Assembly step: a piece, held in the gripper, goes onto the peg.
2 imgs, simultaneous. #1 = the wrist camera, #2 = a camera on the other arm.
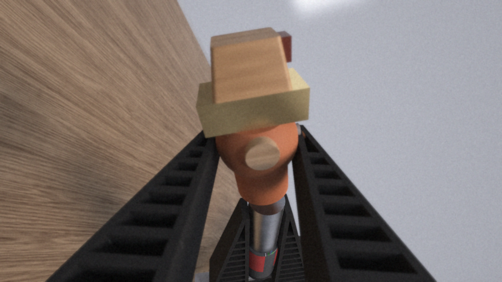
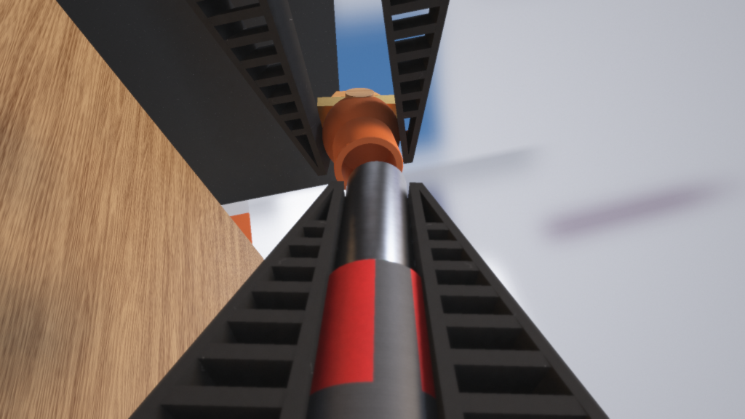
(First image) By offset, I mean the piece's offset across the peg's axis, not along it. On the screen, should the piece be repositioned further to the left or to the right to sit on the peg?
It should be repositioned further to the right.
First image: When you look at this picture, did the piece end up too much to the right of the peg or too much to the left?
left
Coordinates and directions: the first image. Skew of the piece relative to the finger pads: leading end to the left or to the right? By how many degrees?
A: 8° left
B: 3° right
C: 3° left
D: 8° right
D
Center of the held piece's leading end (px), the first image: (262, 184)
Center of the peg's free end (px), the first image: (266, 198)
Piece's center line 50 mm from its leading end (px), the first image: (251, 102)
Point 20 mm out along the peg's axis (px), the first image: (269, 175)
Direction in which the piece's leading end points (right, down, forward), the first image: [0.12, 0.78, 0.61]
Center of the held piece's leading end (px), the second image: (369, 168)
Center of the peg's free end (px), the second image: (376, 187)
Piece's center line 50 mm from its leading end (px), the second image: (358, 120)
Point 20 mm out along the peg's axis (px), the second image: (377, 159)
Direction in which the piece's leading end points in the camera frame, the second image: [0.12, 0.60, -0.79]
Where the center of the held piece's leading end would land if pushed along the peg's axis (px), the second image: (368, 187)
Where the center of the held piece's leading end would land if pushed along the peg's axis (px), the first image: (261, 198)
